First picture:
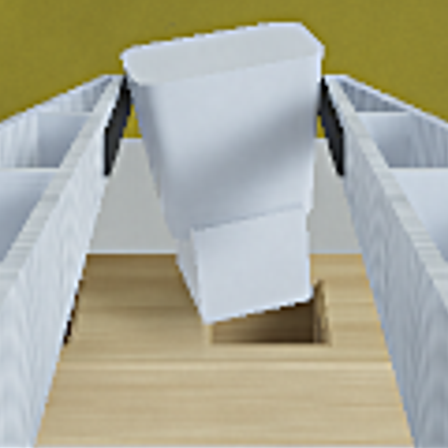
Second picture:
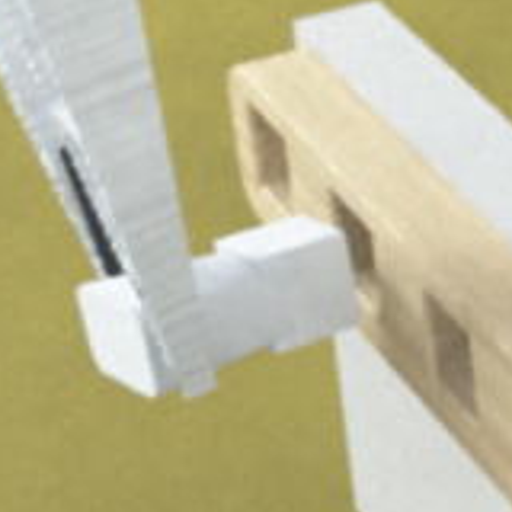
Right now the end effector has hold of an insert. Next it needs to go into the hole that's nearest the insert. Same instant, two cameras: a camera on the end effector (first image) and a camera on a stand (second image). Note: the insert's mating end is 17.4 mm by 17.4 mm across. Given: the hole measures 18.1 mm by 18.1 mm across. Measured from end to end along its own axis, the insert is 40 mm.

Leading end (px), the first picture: [243, 284]
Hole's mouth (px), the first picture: [265, 309]
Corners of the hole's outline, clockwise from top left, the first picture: [210, 279], [316, 279], [324, 342], [209, 342]
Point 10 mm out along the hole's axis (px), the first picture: [265, 256]
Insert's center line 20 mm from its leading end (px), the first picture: [232, 174]
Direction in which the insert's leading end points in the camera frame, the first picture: [0.09, 0.92, 0.38]
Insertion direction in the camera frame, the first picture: [0.00, 0.93, 0.37]
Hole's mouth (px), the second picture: [355, 255]
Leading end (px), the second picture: [333, 268]
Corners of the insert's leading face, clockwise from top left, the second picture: [303, 216], [343, 232], [363, 320], [323, 303]
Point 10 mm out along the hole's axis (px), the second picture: [302, 271]
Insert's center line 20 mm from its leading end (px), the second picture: [228, 303]
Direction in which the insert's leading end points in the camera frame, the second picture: [0.78, -0.30, 0.55]
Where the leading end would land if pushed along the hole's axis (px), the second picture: [362, 259]
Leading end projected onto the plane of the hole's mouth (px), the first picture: [242, 313]

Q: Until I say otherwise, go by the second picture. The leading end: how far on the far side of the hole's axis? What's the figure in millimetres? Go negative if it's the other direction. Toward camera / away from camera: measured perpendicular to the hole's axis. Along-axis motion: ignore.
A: -4

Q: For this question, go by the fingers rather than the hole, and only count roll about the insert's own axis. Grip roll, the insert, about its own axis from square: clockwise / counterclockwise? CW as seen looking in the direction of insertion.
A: Counterclockwise

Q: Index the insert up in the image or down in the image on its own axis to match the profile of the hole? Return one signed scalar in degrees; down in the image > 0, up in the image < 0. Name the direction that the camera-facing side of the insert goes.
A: +15

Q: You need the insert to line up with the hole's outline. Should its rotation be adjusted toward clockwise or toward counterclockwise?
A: It should be adjusted toward clockwise.

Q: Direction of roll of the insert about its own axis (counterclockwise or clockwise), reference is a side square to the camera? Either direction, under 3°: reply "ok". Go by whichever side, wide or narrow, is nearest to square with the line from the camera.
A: Clockwise

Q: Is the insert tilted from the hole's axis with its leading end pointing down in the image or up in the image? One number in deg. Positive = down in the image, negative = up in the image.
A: -2

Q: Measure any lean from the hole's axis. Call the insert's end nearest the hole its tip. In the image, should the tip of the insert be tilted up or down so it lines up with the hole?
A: down

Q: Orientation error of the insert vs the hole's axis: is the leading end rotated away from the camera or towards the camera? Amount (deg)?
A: 5° away

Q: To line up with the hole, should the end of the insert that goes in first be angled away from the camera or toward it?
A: toward

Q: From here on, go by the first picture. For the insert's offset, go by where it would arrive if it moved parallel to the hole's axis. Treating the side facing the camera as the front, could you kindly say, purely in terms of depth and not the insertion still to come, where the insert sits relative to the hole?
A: In front of it

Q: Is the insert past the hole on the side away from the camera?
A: No

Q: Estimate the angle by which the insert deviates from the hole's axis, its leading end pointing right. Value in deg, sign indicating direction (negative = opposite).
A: +5

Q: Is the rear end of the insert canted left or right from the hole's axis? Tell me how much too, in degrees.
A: 5° left
